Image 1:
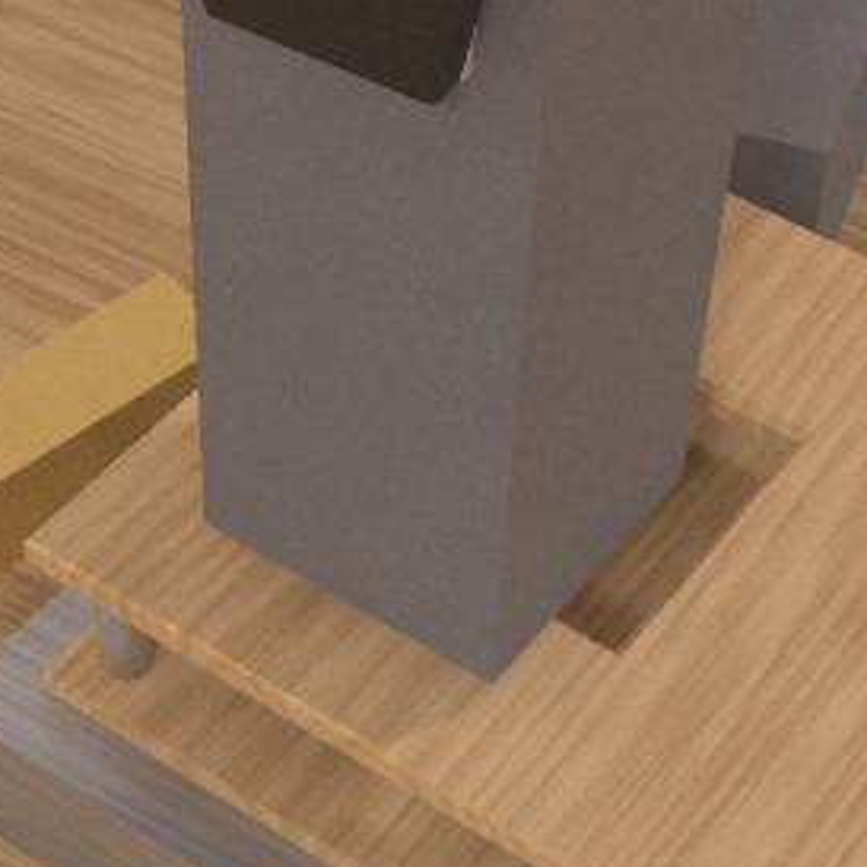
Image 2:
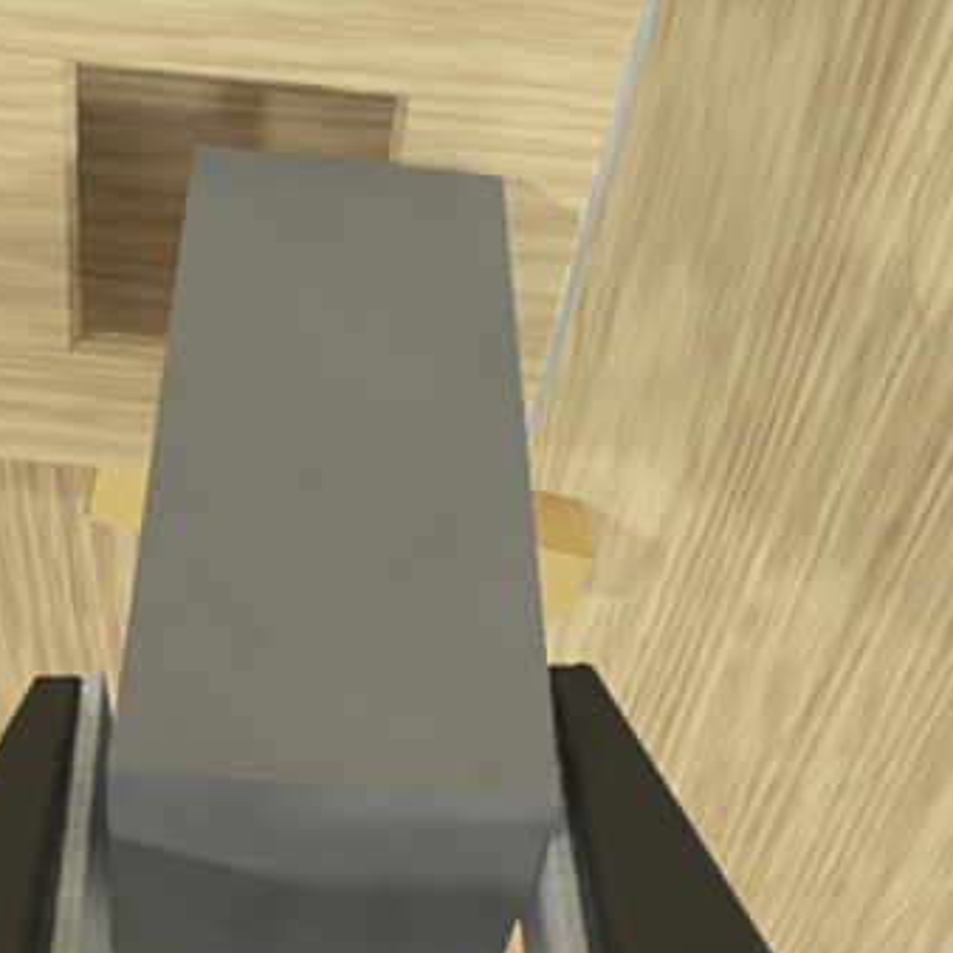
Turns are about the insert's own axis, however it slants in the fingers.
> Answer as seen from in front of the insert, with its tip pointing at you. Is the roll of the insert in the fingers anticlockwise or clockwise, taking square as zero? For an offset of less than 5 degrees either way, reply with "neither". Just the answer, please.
Anticlockwise

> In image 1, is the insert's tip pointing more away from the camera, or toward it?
Away

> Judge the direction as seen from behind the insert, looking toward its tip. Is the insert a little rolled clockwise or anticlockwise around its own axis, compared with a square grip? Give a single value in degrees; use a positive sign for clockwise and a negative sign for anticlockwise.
7

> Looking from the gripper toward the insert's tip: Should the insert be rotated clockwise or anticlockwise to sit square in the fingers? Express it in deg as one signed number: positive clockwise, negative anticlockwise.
-7
